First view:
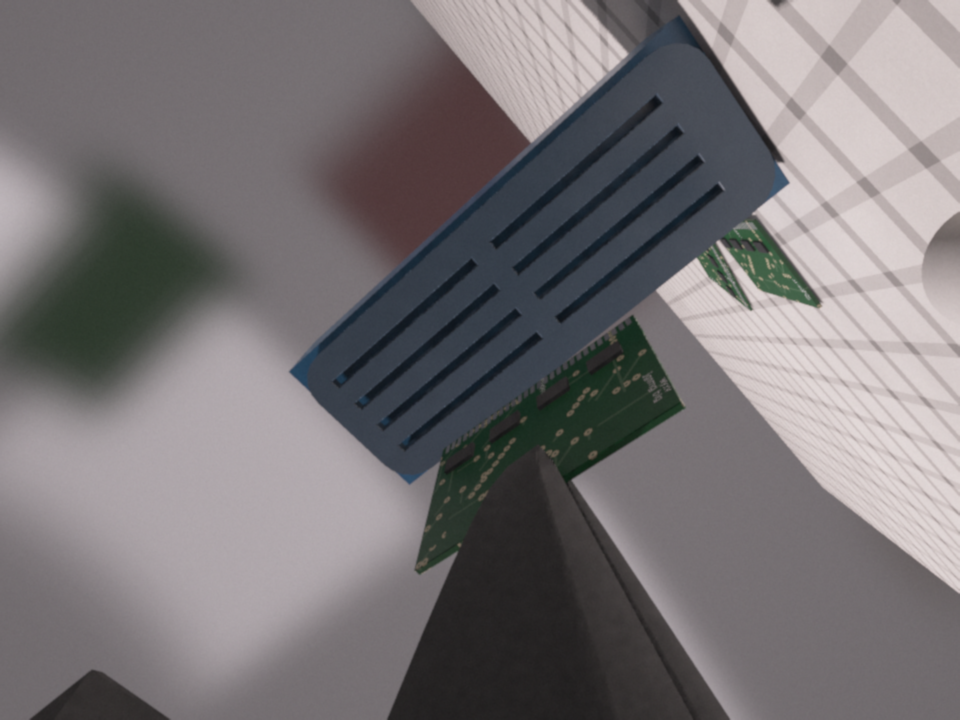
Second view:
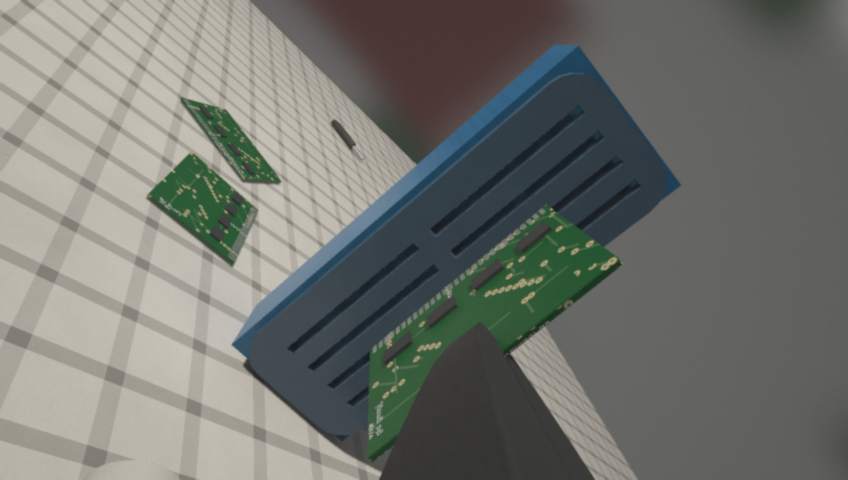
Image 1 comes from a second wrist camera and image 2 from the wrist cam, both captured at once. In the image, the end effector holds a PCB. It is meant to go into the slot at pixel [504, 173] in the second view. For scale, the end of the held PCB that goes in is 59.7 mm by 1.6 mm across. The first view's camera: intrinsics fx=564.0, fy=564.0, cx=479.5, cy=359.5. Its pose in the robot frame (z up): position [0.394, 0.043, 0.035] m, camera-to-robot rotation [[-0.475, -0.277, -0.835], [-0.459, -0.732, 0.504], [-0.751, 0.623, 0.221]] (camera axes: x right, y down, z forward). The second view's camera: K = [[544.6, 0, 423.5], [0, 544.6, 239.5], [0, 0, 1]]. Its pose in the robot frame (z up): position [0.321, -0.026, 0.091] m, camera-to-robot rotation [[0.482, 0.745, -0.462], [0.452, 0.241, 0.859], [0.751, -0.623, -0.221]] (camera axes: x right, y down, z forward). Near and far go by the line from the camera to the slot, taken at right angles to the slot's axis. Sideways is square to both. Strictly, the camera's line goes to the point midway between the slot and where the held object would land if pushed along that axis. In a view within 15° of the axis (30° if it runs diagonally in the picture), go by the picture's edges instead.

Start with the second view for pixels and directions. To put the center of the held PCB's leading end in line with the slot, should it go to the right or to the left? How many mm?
22.8 mm right

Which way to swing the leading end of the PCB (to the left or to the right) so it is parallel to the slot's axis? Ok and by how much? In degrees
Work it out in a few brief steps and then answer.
Leading end at (457, 280)
20 mm back along its center line: (470, 311)
If it were straight, that would be at (463, 316)
The difference has a component of 8.1 px to the right
At about 4.41 px/mm, that's 8.1 / 4.41 = 1.8 mm
Its tail end leans asin(1.8 / 20) = 5° that way, so its leading end points to the left
Answer: 5° right

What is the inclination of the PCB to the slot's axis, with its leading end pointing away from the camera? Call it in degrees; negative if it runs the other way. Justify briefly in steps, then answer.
Leading end at (457, 280)
20 mm back along its center line: (470, 311)
If it were straight, that would be at (463, 316)
The difference has a component of 2.6 px nearer to the camera
At about 3.97 px/mm, that's 2.6 / 3.97 = 0.7 mm
Its tail end leans asin(0.7 / 20) = 2° that way, so its leading end points further from the camera
Answer: 2

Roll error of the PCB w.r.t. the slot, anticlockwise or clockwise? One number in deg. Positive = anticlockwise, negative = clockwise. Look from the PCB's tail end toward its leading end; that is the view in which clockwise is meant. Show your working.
Across its leading end, its midline runs from (374, 348) to (544, 209)
Matched to the slot, that would run from (376, 350) to (543, 207)
So it's rolled about 1° clockwise
Answer: -1

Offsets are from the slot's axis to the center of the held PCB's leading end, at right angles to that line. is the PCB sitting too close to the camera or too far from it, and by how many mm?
too far from the camera, 12.0 mm

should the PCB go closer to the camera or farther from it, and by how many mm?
closer to the camera, 12.0 mm

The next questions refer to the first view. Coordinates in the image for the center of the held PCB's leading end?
(533, 387)

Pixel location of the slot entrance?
(467, 393)

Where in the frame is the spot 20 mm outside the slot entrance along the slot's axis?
(466, 420)

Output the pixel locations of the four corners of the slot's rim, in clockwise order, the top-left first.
(398, 445), (536, 331), (542, 338), (404, 451)

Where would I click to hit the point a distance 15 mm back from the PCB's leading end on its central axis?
(535, 417)

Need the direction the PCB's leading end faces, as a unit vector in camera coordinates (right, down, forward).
[0.07, -0.40, 0.92]

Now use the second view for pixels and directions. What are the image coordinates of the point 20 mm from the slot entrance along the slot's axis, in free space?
(514, 188)

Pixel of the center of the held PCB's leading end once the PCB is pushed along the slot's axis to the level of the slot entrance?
(449, 230)

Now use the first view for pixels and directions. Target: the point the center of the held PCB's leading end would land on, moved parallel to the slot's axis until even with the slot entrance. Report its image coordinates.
(521, 338)

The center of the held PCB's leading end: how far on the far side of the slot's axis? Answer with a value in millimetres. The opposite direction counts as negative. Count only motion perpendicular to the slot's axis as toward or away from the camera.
-17.6

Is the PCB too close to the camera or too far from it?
Too close

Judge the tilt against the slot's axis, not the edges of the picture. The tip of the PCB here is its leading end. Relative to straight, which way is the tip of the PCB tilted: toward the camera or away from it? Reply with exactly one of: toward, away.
toward

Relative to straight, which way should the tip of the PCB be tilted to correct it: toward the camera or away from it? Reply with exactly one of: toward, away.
away

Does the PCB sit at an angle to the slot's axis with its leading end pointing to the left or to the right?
right

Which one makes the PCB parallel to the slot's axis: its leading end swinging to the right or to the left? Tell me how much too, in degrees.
5° left
